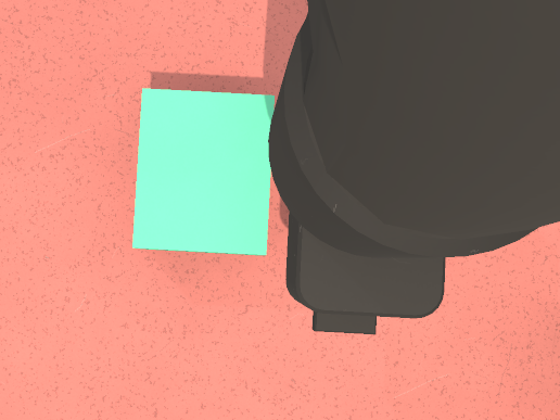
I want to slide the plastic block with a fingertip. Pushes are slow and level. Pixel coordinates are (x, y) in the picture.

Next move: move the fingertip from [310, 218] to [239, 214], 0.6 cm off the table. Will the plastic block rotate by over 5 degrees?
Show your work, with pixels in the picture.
In the picture, it goes mostly left.
The center of mass is at [205, 176].
The push's line passes below the center of mass.
Pushing left, below the center of mass, turns it clockwise.
Answer: Yes
